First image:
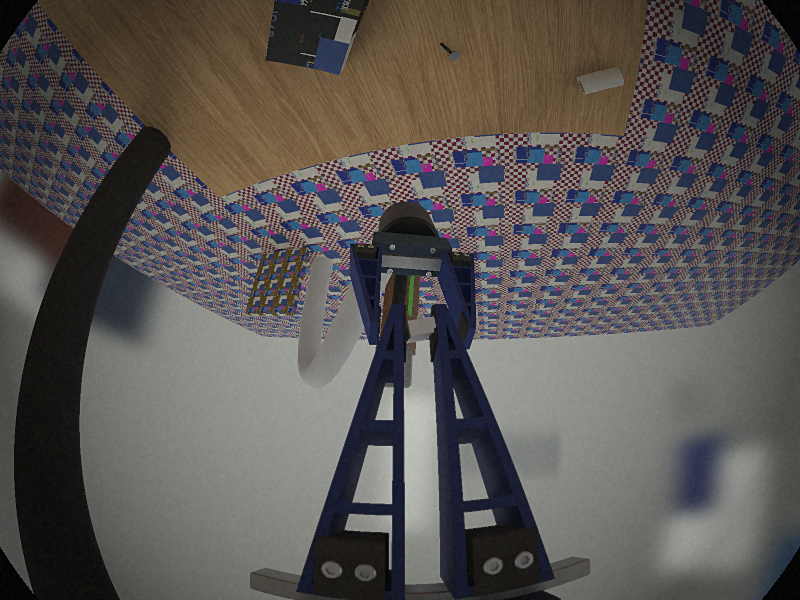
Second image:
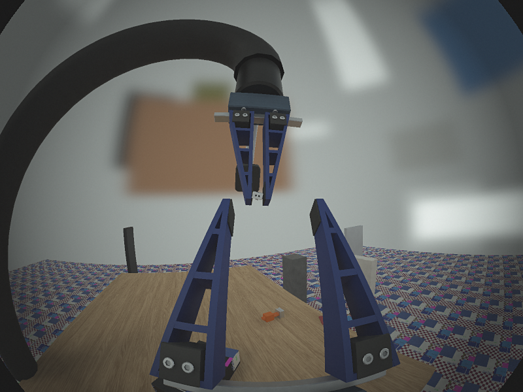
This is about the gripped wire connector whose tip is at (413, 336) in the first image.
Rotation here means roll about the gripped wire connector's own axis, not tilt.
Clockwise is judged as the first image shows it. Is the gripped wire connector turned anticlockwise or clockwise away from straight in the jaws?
anticlockwise
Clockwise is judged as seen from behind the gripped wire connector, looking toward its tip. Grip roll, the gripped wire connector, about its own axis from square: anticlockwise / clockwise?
anticlockwise
